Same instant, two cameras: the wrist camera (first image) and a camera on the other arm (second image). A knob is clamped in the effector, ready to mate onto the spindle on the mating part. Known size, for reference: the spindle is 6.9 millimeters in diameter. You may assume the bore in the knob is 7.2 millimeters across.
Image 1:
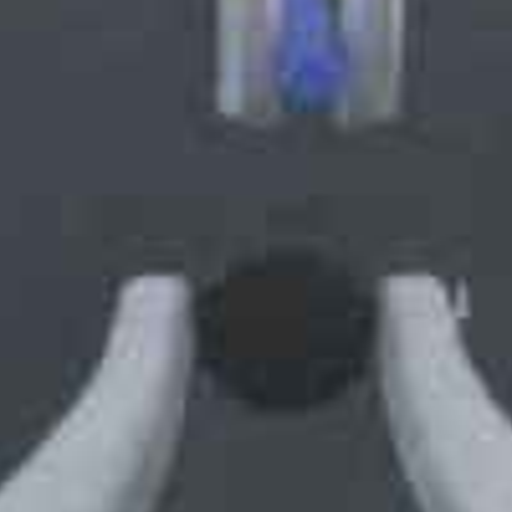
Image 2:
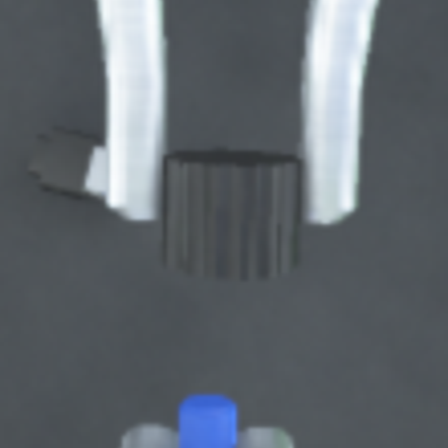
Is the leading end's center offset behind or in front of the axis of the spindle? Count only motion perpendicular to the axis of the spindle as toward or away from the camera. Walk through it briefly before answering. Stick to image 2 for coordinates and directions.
Image 2: leading end at [230, 264], spindle at [207, 401]
Image 1: leading end at [284, 276], spindle at [312, 83]
Let g be the gap along the axis, d the offset away from image 2's camera, and s the offset to the right in image 2
s ≈ 2.6 mm
In image 2 it looks 18.7 mm out along the axis: 0.94 g + 0.35 d = 18.7
In image 1 it looks 20.6 mm out along the axis: 0.27 g + 0.95 d - 0.17 s = 20.6
Solving: g = 13.0 mm, d = 18.4 mm
Final answer: behind
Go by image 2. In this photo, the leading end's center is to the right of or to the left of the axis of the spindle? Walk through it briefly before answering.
Leading end at [230, 264], spindle at [207, 401]
Gap along the axis ≈ 13.2 mm
Pushed straight on, it lands at [228, 356]
Its miss has a component of 20.1 px to the right
Scale that way ≈ 7.7 px/mm
Offset = 20.1 / 7.7 = 2.6 mm
Final answer: right
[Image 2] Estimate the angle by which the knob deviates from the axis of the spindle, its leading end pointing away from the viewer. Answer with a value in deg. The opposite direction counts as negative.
0
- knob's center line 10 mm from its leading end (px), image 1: [284, 315]
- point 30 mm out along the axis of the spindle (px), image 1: [324, 169]
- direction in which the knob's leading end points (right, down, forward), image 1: [-0.02, -0.16, 0.99]
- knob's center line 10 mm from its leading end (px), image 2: [232, 191]
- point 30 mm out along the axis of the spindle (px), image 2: [210, 156]
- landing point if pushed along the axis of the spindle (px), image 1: [283, 231]
